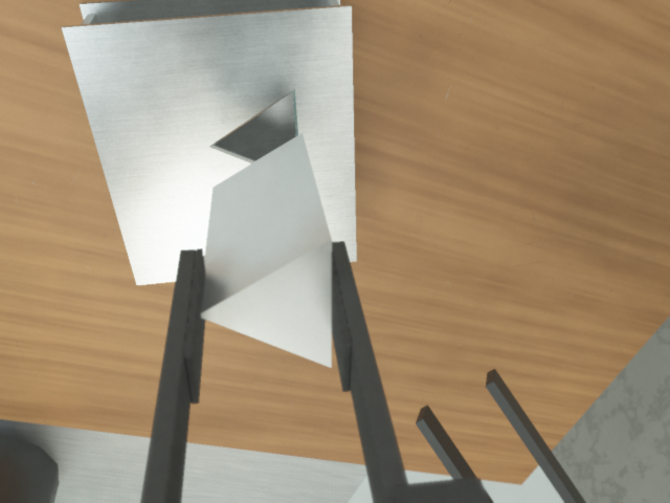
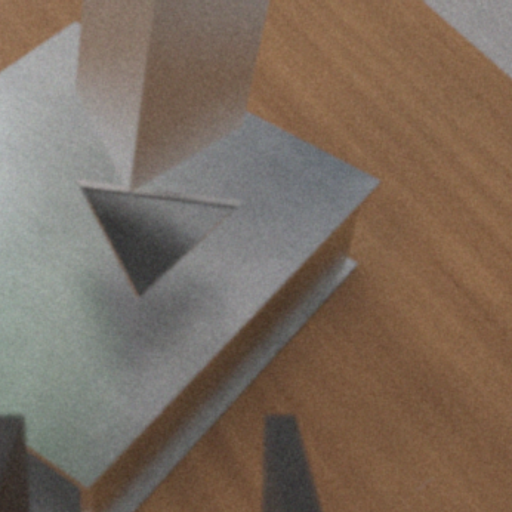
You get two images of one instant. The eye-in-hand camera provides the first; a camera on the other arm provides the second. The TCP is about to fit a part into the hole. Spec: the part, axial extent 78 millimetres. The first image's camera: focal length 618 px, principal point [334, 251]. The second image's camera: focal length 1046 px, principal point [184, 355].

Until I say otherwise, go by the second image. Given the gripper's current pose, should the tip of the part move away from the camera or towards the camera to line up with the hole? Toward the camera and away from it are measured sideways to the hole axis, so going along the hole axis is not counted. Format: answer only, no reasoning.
Away

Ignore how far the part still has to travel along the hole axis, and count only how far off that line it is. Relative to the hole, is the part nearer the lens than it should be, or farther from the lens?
Nearer

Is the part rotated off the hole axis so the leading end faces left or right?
Left

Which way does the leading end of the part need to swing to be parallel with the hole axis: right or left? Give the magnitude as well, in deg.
Right, 5°

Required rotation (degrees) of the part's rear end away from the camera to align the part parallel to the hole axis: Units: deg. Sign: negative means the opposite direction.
-6

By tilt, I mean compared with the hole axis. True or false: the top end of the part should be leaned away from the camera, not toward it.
False

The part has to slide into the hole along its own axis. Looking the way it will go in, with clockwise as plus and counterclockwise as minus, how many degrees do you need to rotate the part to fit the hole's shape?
-4°

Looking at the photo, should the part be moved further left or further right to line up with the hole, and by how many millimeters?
Further right, 1.6 mm

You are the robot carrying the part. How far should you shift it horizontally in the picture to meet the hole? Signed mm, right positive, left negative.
+1.6 mm
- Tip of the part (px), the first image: [273, 184]
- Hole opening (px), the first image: [268, 141]
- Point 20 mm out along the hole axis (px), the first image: [271, 166]
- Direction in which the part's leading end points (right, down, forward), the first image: [-0.13, -0.47, 0.88]
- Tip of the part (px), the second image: [149, 134]
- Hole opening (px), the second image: [152, 224]
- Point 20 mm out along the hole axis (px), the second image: [156, 157]
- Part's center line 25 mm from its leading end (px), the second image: [165, 20]
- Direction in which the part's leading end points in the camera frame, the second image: [-0.15, 0.69, 0.71]
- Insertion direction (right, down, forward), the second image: [-0.06, 0.61, 0.79]
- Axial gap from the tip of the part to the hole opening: 27.9 mm
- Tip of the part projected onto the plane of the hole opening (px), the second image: [145, 231]
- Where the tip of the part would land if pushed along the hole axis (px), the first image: [269, 147]
